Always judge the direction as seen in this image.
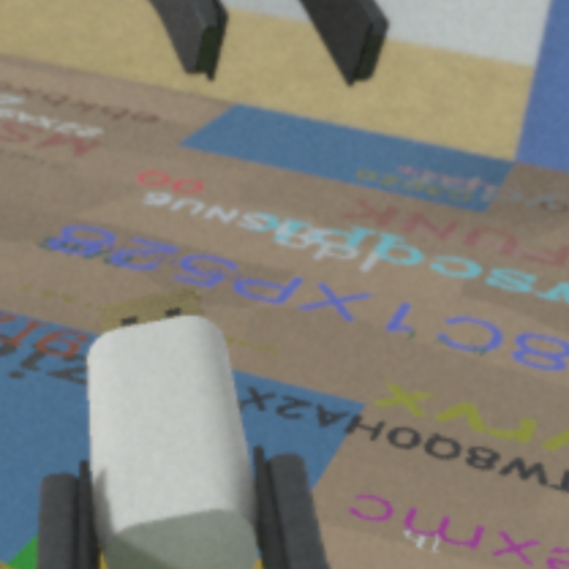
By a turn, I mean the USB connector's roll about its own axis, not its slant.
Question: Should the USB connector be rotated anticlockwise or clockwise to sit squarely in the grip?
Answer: clockwise
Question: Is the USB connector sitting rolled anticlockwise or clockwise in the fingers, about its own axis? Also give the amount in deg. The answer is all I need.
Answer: 6.5° anticlockwise
